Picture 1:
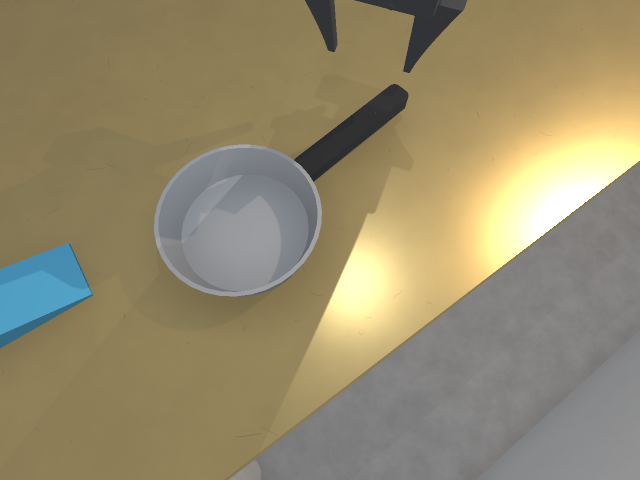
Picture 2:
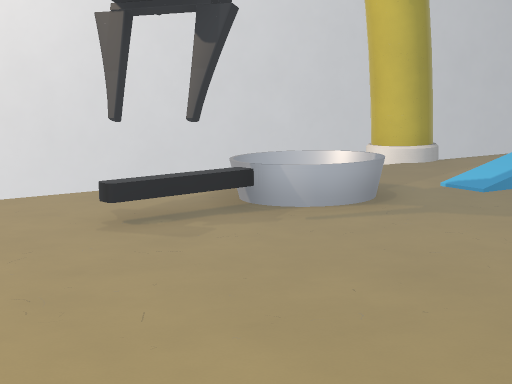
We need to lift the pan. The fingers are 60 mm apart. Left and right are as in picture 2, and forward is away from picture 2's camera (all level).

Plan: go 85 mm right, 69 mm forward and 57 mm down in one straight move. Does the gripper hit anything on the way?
Yes.
